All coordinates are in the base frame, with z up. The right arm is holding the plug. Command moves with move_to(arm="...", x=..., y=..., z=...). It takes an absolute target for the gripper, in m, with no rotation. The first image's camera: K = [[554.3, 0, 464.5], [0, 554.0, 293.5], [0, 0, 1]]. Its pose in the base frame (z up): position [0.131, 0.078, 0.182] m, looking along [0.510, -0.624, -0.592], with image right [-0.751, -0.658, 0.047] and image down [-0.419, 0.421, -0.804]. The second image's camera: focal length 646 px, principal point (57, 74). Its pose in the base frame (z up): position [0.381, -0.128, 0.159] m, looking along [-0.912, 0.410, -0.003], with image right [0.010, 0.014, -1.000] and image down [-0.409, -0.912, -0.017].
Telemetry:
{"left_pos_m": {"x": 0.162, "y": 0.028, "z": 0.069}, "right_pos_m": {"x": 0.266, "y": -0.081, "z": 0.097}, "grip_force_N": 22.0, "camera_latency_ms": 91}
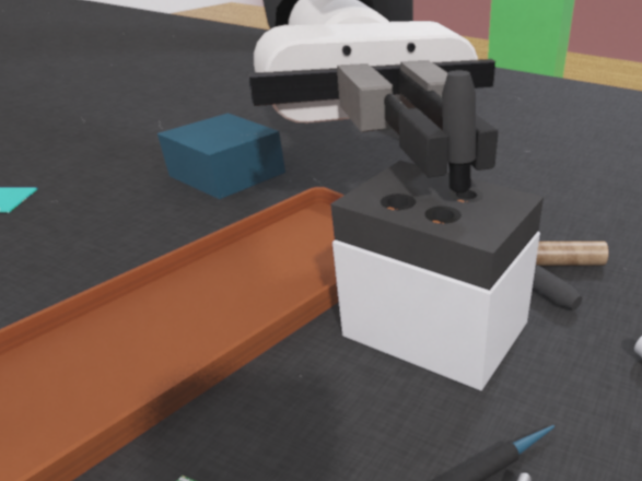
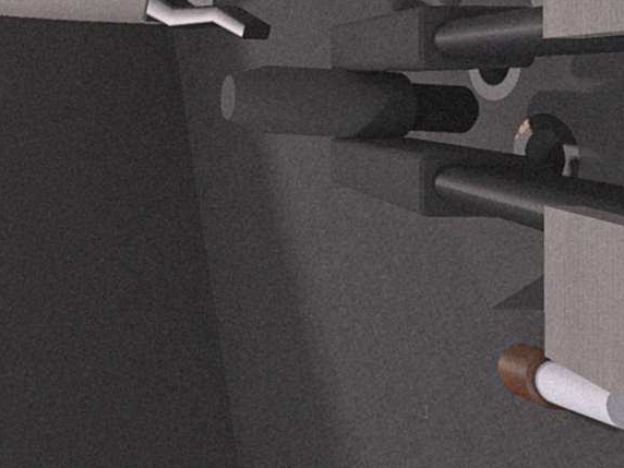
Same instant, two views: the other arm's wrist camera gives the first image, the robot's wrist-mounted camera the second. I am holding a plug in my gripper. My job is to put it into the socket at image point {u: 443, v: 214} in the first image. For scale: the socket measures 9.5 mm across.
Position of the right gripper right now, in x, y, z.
{"x": 0.266, "y": -0.081, "z": 0.097}
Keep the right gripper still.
move_to(arm="right", x=0.266, y=-0.081, z=0.097)
